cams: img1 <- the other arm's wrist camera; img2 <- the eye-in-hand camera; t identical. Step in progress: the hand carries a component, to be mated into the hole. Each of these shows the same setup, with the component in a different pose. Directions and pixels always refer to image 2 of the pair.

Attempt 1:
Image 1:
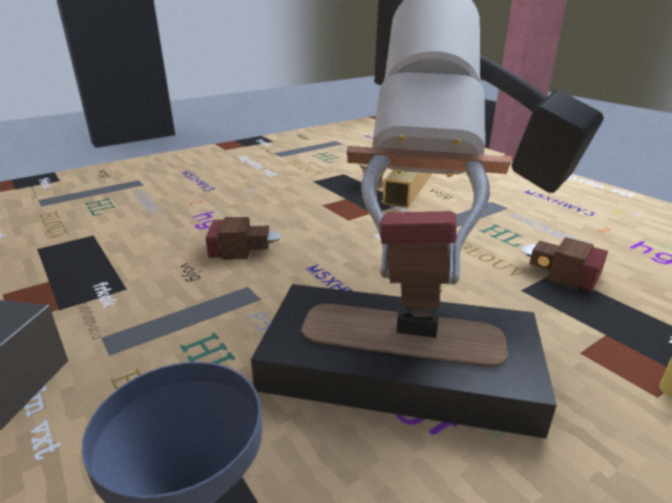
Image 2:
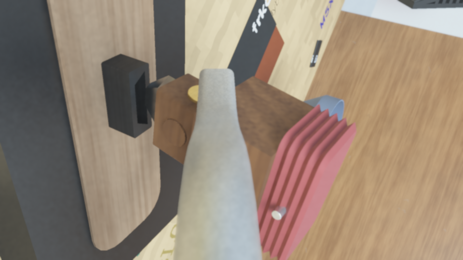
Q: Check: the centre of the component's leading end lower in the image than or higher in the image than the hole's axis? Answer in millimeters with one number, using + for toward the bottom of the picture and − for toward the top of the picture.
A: -3
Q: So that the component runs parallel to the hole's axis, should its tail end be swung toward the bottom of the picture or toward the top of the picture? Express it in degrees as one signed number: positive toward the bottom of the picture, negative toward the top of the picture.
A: -9
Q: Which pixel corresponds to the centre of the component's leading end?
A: [147, 95]
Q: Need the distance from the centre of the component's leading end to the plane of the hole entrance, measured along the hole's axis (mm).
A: 1 mm

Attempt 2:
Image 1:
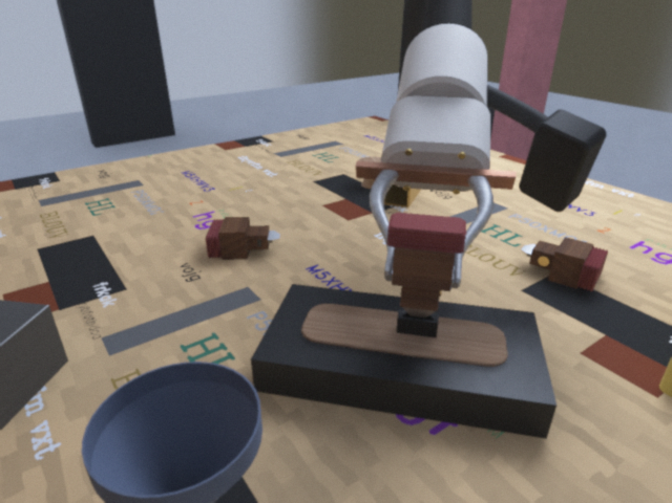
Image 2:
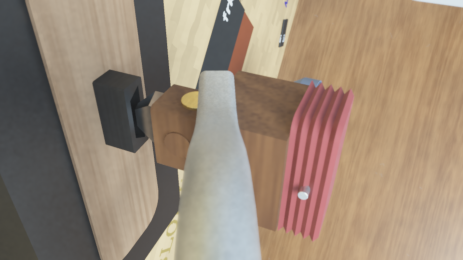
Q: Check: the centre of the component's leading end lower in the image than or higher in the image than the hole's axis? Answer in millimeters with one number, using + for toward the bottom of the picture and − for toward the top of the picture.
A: 0
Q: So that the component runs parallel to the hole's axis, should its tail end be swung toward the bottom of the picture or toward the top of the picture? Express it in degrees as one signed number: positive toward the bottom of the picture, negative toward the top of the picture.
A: 0
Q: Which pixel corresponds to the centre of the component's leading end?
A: [137, 116]
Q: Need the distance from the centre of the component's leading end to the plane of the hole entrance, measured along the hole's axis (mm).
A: 0 mm
